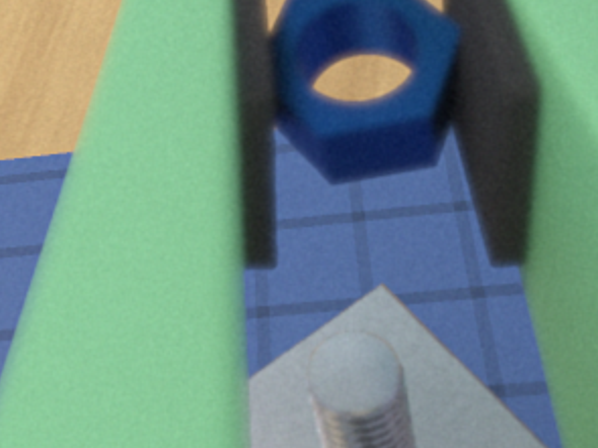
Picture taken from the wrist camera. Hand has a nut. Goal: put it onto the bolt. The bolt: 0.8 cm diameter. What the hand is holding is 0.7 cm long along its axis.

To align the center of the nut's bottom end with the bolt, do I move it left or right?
left
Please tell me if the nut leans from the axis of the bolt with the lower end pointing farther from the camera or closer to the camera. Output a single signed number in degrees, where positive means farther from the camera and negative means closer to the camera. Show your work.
If it were straight, the nut would be seen about 44° from end-on
It's seen about 33° from end-on
Its top leans 44 - 33 = 11° closer to the camera, so its lower end points farther from the camera
Answer: 11
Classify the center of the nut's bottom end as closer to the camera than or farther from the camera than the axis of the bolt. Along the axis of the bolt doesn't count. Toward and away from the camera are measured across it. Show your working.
Lower end at [366, 102], bolt at [353, 370]
Gap along the axis ≈ 24.1 mm
Pushed straight on, it lands at [399, 300]
Its miss has a component of 63.7 px farther from the camera
Scale that way ≈ 10.66 px/mm
Offset = 63.7 / 10.66 = 6.0 mm
Answer: farther
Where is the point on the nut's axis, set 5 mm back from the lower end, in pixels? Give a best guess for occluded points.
[358, 64]
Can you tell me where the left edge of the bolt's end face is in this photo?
[306, 376]
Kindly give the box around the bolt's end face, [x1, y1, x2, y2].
[306, 329, 401, 414]
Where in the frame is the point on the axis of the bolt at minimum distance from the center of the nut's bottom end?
[311, 174]
